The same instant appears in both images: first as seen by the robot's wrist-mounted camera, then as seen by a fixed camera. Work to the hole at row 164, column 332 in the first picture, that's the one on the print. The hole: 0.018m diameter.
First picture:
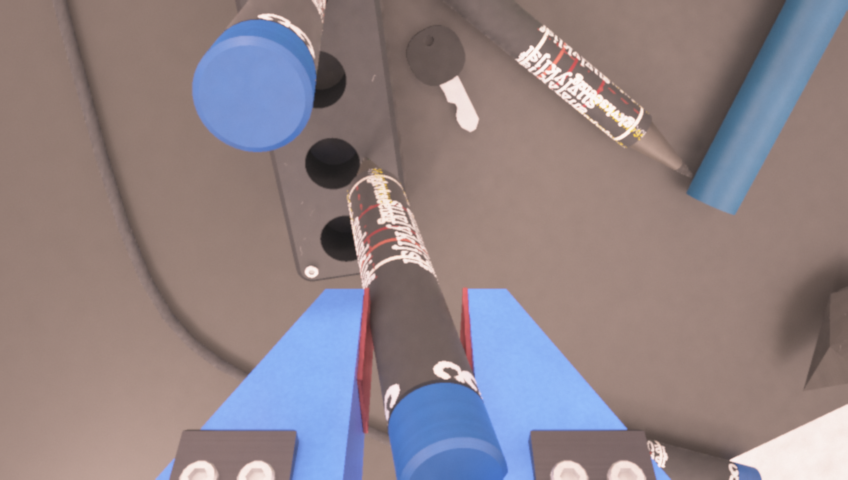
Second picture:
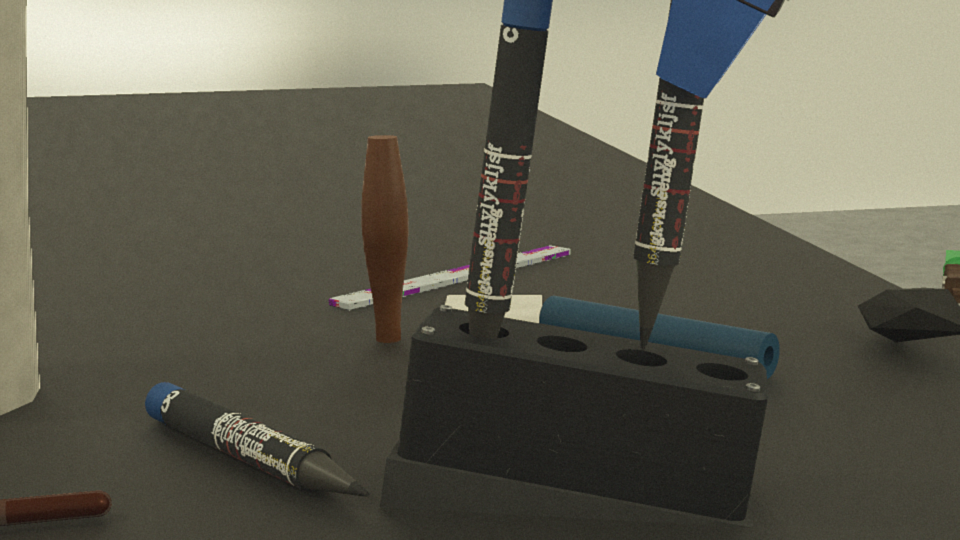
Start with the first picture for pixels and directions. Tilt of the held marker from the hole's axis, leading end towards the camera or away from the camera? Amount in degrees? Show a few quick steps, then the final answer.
Leading end at (365, 159)
50 mm back along its center line: (382, 221)
If it were straight, that would be at (371, 225)
The difference has a component of 4.0 px towards the camera
At about 3.44 px/mm, that's 4.0 / 3.44 = 1.2 mm
Its tail end leans asin(1.2 / 50) = 1° that way, so its leading end points away from the camera
=> 1 degree away
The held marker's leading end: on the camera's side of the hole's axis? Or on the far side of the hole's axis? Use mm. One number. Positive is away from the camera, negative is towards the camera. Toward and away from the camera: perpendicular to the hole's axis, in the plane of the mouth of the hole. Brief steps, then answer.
The first picture: leading end at (365, 159), hole at (332, 164)
The second picture: leading end at (642, 348), hole at (641, 357)
Let g be the gap along the axis, d the offset away from the first picture's camera, and s the offset to the right in the first picture
s ≈ 10.7 mm
In the first picture it looks -2.1 mm out along the axis: 0.36 g + 0.93 d - 0.06 s = -2.1
In the second picture it looks 3.3 mm out along the axis: 0.96 g - 0.04 d + 0.28 s = 3.3
Solving: g = 0.2 mm, d = -1.7 mm
=> -1.7
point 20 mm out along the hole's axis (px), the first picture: (331, 187)
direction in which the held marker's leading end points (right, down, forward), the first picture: [-0.17, -0.43, 0.89]
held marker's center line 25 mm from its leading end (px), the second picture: (653, 279)
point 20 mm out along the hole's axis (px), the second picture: (650, 302)
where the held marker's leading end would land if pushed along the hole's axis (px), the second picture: (642, 348)
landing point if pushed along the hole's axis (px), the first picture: (365, 158)
